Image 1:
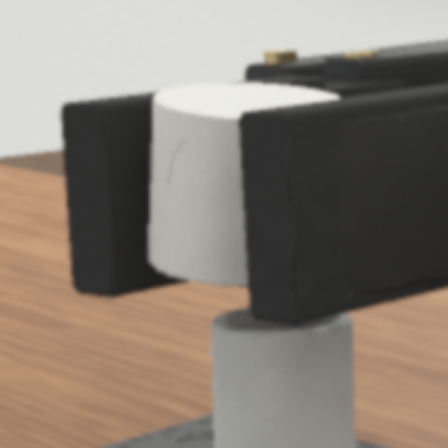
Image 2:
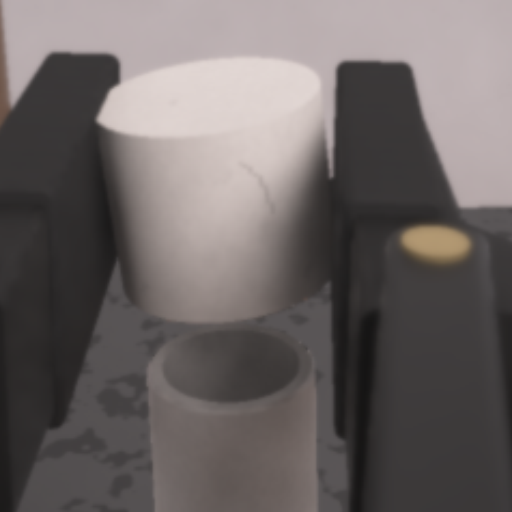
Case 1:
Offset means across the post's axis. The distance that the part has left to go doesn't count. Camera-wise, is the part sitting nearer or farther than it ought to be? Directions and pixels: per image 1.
nearer

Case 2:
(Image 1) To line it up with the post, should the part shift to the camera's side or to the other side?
the other side

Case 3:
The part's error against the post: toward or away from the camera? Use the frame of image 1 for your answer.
Toward

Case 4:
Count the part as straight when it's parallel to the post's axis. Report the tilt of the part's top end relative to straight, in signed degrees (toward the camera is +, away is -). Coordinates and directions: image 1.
+3.8°

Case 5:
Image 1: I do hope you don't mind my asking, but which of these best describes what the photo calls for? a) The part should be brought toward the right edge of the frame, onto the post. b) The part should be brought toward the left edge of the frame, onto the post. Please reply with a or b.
a

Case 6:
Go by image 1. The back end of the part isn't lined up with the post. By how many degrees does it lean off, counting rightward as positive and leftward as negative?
+3.8°

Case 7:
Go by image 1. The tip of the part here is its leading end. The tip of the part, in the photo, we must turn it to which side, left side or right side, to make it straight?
right

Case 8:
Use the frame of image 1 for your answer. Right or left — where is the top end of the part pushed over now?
It is pushed over to the right.
